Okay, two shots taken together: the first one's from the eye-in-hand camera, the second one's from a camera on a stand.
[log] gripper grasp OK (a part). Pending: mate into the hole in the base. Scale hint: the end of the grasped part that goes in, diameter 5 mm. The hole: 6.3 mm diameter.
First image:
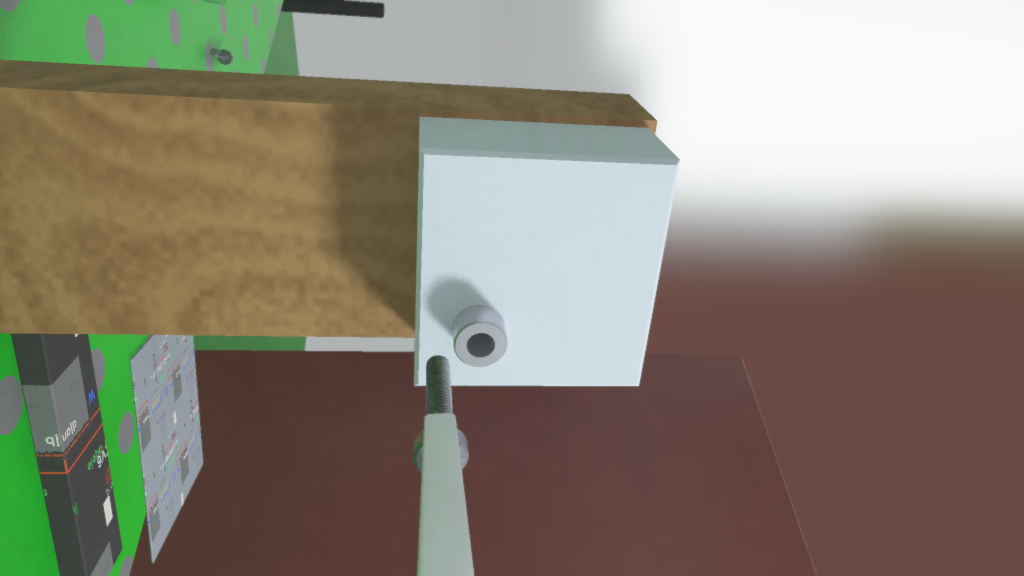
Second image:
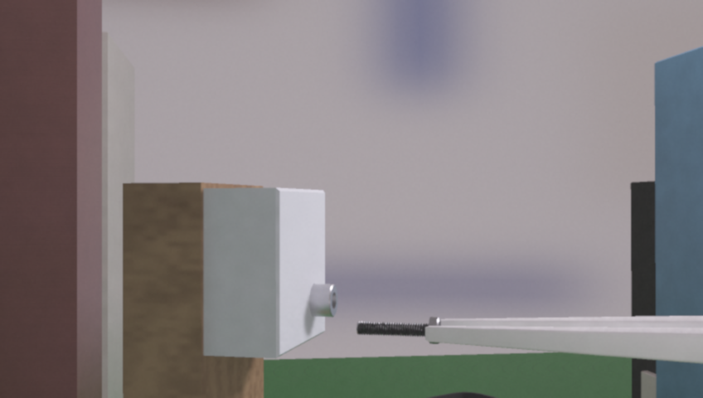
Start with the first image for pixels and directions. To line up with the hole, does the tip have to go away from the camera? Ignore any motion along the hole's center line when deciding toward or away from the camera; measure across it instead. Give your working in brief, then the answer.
The first image: tip at (437, 364), hole at (480, 345)
The second image: tip at (358, 328), hole at (334, 300)
Let g be the gap along the axis, d the offset away from the first image's camera, and s the offset to the right in the first image
s ≈ -9.5 mm
In the first image it looks 2.7 mm out along the axis: 0.53 g + 0.85 d + 0.05 s = 2.7
In the second image it looks 9.0 mm out along the axis: 0.97 g + 0.24 d - 0.06 s = 9.0
Solving: g = 9.2 mm, d = -2.0 mm
=> Yes
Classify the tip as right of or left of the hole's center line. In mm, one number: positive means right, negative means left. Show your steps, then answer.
Tip at (437, 364), hole at (480, 345)
Gap along the axis ≈ 9.2 mm
Pushed straight in, it lands at (437, 341)
Its miss has a component of 43.3 px left
Scale that way ≈ 4.57 px/mm
Offset = 43.3 / 4.57 = 9.5 mm
=> -9.5
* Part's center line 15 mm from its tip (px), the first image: (439, 407)
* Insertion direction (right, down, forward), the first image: [-0.11, -0.46, 0.88]
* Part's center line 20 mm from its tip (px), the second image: (412, 329)
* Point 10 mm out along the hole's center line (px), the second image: (360, 301)
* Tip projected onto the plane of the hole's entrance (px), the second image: (333, 327)
